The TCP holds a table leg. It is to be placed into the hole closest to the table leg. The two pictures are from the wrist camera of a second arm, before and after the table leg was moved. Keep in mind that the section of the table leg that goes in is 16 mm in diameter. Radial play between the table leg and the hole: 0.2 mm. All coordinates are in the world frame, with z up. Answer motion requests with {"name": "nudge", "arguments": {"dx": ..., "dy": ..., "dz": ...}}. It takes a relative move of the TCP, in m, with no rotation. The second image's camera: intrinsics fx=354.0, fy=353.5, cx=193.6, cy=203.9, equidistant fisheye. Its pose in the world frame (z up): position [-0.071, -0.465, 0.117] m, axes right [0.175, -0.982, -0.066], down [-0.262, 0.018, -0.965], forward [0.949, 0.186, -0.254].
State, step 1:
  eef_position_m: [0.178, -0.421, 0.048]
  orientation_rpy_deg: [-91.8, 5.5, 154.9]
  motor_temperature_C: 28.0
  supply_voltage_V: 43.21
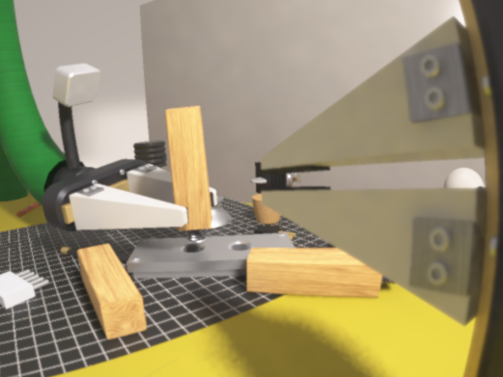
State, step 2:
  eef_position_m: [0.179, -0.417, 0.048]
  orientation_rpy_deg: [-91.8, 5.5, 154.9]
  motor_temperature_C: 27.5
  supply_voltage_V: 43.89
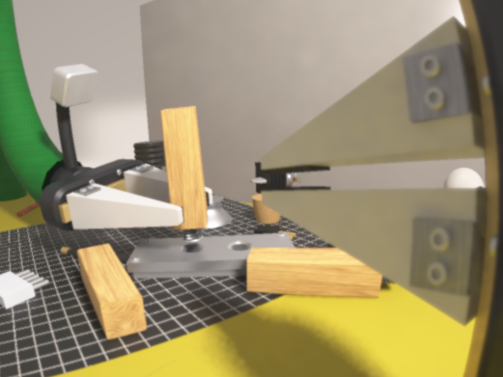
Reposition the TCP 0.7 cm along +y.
{"name": "nudge", "arguments": {"dx": 0.000, "dy": 0.007, "dz": 0.000}}
